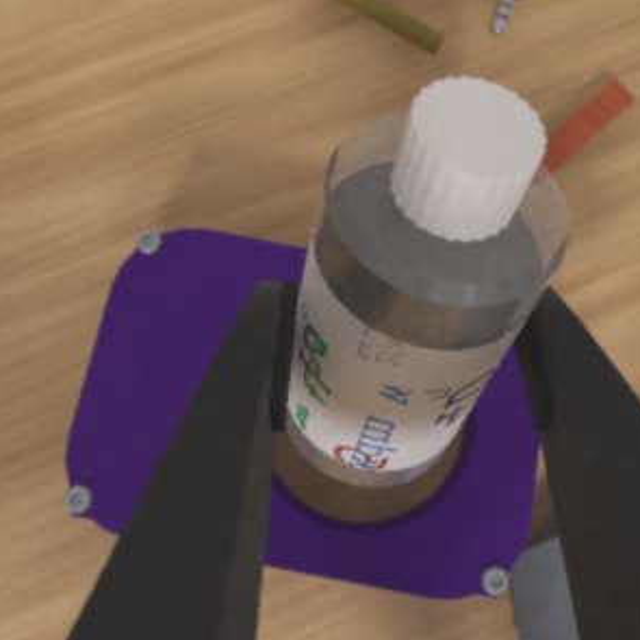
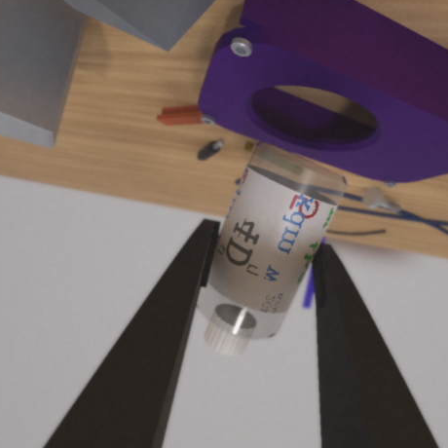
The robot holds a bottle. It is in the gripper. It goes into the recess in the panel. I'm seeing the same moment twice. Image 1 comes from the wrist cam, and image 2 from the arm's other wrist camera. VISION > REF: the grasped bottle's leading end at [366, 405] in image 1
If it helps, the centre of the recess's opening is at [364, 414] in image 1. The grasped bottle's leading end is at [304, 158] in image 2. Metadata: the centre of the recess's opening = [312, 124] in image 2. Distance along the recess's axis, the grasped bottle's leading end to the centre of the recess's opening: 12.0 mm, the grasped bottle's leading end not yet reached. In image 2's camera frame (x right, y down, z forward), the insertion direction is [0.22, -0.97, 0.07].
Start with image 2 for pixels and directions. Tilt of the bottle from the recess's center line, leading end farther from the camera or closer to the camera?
Closer
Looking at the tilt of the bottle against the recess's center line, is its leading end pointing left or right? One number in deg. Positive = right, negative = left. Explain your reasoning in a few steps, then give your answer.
Leading end at [304, 158]
50 mm back along its center line: [248, 287]
If it were straight, that would be at [271, 305]
The difference has a component of 27.8 px left
At about 2.88 px/mm, that's 27.8 / 2.88 = 9.7 mm
Its back end leans asin(9.7 / 50) = 11° that way, so its leading end points right
Final answer: +11
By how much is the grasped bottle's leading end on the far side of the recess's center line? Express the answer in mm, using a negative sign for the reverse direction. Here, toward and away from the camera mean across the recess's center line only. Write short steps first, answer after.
Leading end at [304, 158], recess at [312, 124]
Gap along the axis ≈ 12.0 mm
Pushed straight in, it lands at [311, 124]
Its miss has a component of 0.4 px farther from the camera
Scale that way ≈ 1.24 px/mm
Offset = 0.4 / 1.24 = 0.3 mm
Final answer: +0.3
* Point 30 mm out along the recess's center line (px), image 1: [371, 395]
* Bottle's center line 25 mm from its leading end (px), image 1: [393, 338]
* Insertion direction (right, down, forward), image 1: [-0.05, 0.26, 0.96]
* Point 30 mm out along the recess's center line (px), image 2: [292, 210]
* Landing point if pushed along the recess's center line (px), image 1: [364, 412]
